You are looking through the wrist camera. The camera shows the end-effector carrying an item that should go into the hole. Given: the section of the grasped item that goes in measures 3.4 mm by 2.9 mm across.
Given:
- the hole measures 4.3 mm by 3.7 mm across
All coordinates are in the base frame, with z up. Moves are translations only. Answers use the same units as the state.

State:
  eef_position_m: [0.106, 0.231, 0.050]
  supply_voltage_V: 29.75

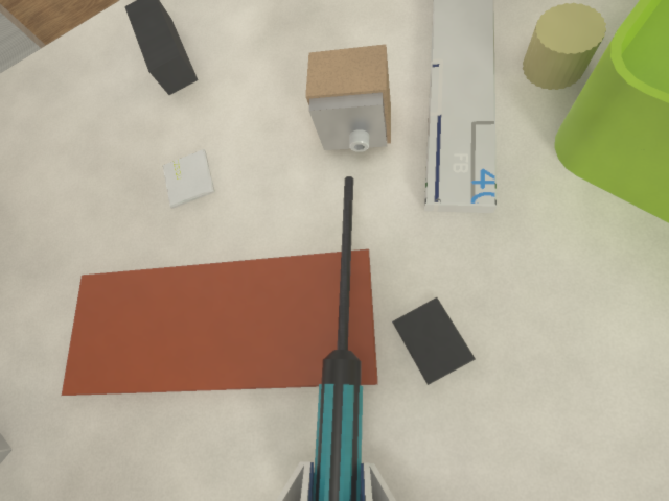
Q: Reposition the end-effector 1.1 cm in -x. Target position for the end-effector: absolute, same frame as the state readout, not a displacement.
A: [0.095, 0.231, 0.050]
